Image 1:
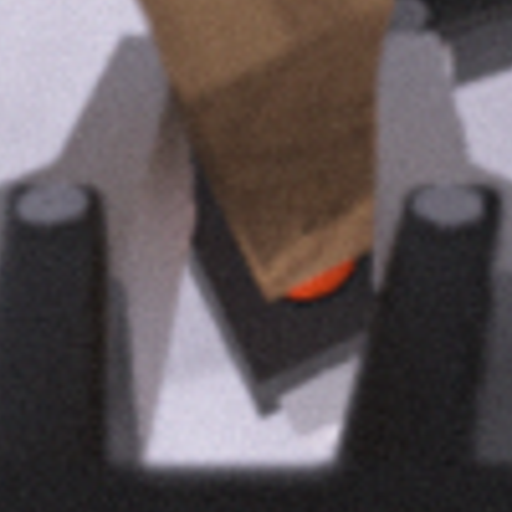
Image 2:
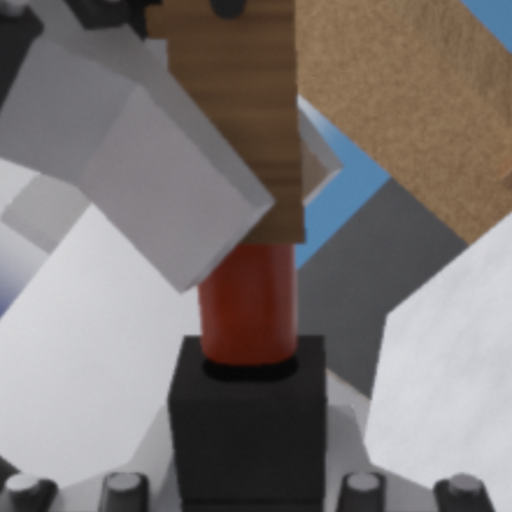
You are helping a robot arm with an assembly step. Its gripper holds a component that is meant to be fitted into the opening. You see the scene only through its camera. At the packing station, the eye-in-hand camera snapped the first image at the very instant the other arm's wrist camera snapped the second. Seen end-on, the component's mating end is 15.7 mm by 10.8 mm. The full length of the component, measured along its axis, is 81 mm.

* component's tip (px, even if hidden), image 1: (292, 222)
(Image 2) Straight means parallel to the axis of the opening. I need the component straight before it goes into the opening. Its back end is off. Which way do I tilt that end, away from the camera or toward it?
Toward the camera.
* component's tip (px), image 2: (249, 349)
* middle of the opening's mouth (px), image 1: (294, 227)
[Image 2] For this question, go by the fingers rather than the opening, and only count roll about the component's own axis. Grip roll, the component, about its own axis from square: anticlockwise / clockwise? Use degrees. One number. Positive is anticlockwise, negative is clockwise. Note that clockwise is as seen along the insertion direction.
27.3
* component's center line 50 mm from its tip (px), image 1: (255, 75)
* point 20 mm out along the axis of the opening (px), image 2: (245, 251)
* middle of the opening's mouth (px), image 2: (250, 364)
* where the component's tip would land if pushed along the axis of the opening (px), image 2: (250, 364)
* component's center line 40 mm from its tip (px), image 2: (236, 85)
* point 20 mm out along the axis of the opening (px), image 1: (296, 173)
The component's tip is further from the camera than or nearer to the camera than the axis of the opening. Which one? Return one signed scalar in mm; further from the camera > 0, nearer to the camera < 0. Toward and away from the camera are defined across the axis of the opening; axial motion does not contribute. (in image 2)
0.3
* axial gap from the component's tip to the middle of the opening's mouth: 2.8 mm
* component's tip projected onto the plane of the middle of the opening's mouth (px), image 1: (292, 228)
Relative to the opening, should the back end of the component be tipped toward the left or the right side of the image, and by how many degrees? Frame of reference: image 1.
Toward the right side, 3.4 degrees
